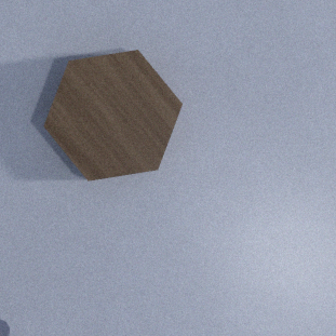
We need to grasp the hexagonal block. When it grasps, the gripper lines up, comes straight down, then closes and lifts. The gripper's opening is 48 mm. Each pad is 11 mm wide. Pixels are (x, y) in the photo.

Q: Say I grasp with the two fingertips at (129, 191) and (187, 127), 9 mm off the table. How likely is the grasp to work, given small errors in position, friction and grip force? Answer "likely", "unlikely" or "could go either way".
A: unlikely
